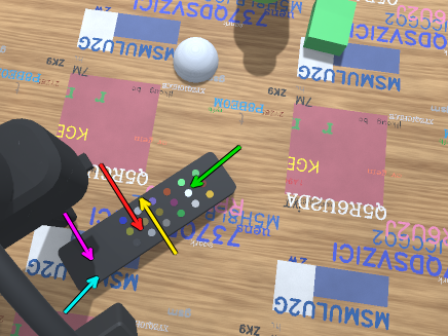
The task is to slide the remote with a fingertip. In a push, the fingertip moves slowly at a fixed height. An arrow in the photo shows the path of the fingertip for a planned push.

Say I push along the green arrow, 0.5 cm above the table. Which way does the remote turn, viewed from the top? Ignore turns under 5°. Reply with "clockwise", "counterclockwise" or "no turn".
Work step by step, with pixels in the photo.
The push goes from (239, 147) to (192, 185).
In the photo, it goes mostly left.
The center of mass is at (149, 219).
The push's line passes through the center of mass.
Pushing left, through the center of mass, slides it with almost no turn.
Answer: no turn
